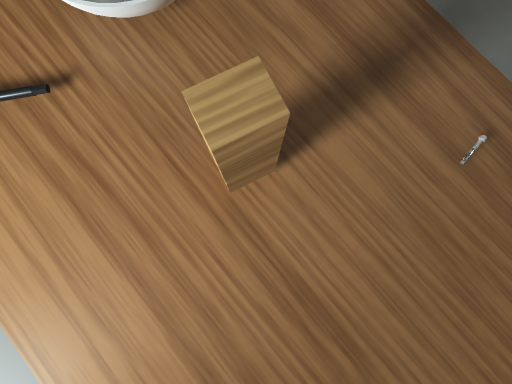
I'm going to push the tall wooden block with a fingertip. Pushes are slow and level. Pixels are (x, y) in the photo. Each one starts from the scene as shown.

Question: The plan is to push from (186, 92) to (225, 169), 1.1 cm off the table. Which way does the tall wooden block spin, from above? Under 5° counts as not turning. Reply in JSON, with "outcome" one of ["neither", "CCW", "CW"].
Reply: {"outcome": "CCW"}

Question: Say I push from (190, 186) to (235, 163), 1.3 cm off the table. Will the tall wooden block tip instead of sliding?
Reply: No.

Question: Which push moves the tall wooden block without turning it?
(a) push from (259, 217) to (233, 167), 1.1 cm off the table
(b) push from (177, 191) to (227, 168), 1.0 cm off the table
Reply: (b)
